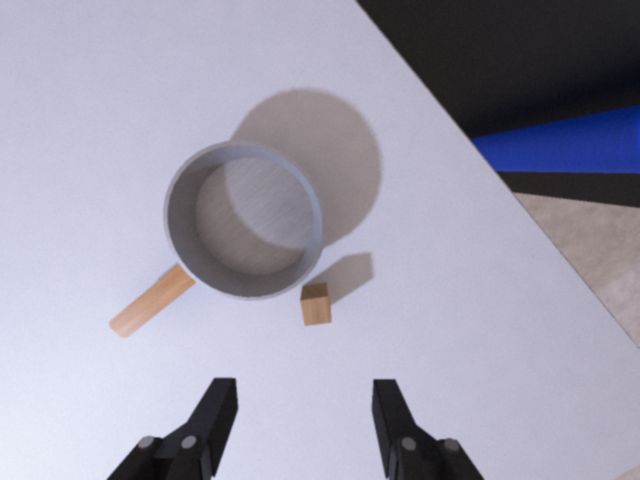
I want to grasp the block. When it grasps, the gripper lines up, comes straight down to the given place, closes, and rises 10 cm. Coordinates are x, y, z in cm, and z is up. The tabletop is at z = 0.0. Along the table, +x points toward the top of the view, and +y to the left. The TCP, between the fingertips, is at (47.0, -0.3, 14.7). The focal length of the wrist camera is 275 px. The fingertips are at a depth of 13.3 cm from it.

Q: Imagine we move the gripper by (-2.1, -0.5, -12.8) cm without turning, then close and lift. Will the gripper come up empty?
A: No.

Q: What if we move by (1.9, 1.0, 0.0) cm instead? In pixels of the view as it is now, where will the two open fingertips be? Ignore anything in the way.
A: (212, 359) and (351, 360)

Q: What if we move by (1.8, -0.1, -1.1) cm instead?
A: (243, 347) and (372, 348)
